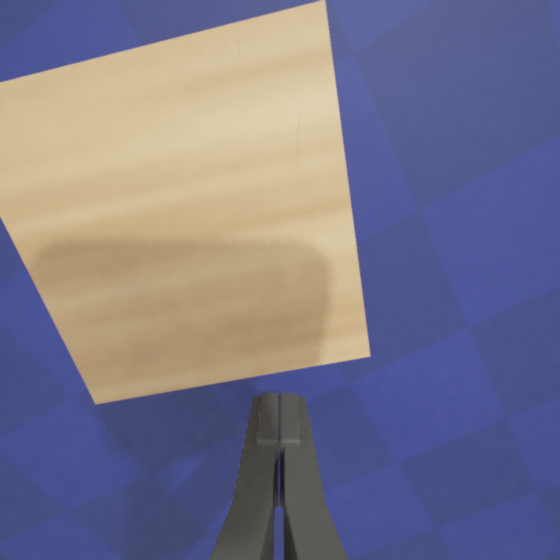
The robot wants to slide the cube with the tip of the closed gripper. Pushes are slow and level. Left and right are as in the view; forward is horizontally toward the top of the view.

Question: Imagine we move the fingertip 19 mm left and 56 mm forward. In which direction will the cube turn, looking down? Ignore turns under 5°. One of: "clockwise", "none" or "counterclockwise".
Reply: clockwise

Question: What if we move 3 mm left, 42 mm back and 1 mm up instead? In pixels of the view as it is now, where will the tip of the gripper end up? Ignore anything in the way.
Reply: (269, 521)

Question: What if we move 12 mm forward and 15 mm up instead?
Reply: (278, 435)
